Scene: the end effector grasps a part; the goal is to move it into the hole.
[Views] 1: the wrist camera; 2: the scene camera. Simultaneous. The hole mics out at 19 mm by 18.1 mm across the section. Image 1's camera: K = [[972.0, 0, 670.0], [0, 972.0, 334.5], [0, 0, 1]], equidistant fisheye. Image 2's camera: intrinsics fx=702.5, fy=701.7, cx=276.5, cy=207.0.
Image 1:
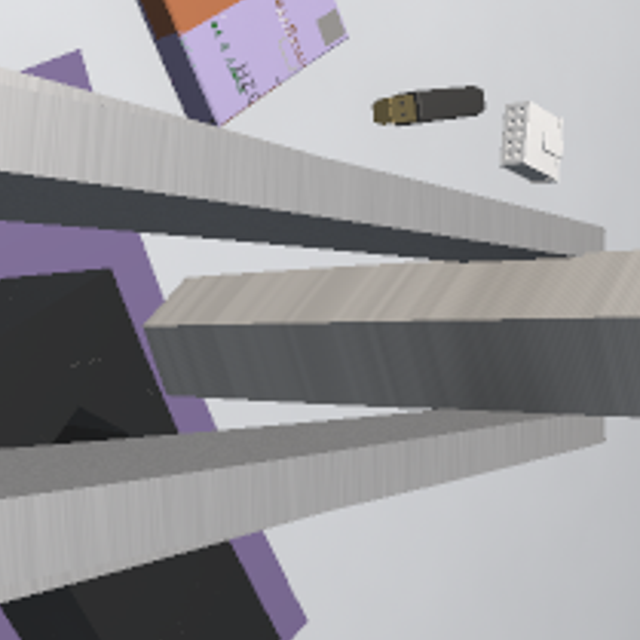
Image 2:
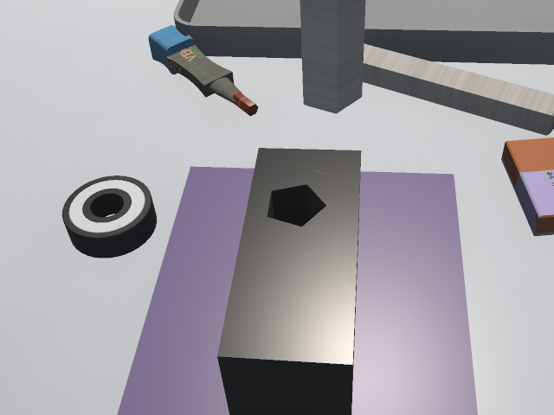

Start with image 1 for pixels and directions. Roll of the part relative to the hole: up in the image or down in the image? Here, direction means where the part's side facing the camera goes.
up
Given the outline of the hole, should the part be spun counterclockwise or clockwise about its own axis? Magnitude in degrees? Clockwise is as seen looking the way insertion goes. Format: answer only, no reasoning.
counterclockwise, 4.1°
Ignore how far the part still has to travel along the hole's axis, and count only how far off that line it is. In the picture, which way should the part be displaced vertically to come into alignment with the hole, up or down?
Down
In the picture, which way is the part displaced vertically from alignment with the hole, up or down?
Up
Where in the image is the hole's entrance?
[89, 463]
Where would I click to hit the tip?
[186, 340]
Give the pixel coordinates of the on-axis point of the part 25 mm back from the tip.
[299, 339]
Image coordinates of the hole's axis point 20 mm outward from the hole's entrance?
[155, 475]
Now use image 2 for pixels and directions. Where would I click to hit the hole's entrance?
[294, 204]
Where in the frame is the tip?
[330, 98]
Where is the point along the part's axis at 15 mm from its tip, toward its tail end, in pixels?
[331, 55]
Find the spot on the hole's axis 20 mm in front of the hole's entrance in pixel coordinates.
[291, 156]
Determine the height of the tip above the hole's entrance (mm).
27.9 mm
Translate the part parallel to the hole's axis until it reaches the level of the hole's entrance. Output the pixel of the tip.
[331, 167]
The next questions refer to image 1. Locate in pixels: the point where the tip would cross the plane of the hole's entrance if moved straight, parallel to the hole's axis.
[90, 339]
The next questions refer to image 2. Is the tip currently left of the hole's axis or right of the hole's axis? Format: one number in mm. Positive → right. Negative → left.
12.1
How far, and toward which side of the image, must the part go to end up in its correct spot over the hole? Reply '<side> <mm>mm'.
left 12.1mm
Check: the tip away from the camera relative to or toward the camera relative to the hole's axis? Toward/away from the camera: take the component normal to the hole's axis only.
away
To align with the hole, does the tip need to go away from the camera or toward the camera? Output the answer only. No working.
toward
